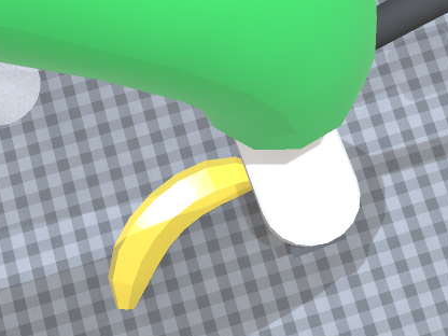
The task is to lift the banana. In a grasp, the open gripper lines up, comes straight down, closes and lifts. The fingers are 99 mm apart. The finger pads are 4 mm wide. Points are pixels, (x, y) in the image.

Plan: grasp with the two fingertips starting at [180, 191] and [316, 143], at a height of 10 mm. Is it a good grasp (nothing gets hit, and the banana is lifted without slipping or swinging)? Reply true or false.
false
